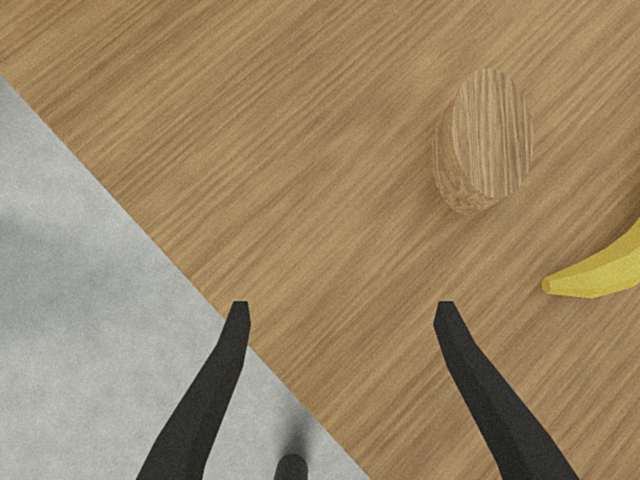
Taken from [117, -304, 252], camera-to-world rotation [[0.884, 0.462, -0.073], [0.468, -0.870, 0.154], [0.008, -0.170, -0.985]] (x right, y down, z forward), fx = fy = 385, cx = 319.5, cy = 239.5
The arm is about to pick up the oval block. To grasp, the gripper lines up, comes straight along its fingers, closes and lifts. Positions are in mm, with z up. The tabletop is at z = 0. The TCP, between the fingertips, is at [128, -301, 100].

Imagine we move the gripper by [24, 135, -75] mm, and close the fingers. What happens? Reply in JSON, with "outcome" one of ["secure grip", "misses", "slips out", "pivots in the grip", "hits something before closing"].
{"outcome": "secure grip"}

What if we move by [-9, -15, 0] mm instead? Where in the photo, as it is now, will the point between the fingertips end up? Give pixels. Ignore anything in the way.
[304, 338]

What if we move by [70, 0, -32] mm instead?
[475, 385]

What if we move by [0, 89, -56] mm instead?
[408, 170]

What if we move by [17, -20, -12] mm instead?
[355, 376]
